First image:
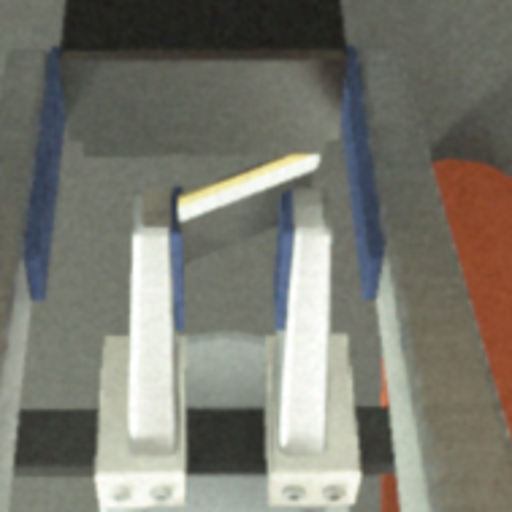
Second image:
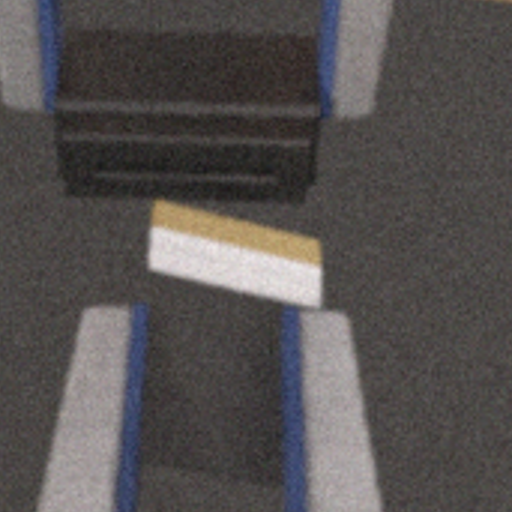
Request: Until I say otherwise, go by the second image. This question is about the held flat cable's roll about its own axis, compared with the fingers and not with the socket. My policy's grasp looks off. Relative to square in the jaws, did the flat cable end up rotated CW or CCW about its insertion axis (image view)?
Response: CW
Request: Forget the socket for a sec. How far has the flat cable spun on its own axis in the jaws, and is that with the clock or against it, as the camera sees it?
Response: 21.6 degrees with the clock
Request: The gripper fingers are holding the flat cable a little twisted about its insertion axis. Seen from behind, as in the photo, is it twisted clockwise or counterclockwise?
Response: Clockwise
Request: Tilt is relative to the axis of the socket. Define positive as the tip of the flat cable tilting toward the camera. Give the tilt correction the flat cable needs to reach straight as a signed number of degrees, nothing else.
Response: -14.1
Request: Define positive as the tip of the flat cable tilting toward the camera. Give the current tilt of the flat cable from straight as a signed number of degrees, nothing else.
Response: 14.1
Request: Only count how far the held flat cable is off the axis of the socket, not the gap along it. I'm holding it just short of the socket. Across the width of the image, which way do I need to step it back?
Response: To the left.
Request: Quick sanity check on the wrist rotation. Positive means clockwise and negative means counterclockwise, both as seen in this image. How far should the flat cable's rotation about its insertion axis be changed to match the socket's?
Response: -21.7°
